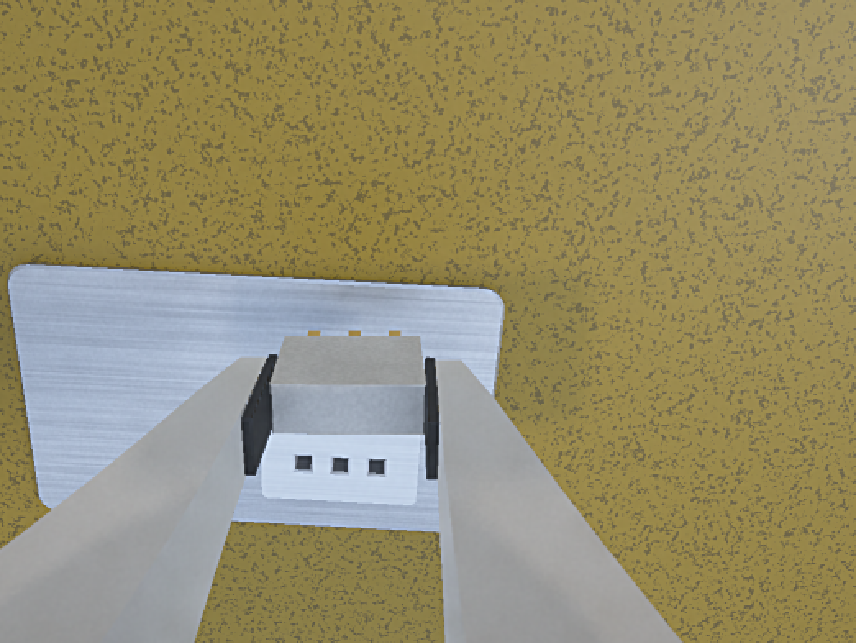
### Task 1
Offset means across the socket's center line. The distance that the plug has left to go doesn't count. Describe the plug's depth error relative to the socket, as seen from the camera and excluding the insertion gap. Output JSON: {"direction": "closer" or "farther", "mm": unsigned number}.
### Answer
{"direction": "closer", "mm": 30.5}
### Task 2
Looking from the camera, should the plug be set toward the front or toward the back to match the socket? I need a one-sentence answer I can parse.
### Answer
It should be set toward the back.
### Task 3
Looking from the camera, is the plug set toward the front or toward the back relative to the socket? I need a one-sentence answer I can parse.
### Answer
It is set toward the front.
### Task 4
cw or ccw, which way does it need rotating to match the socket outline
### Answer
cw
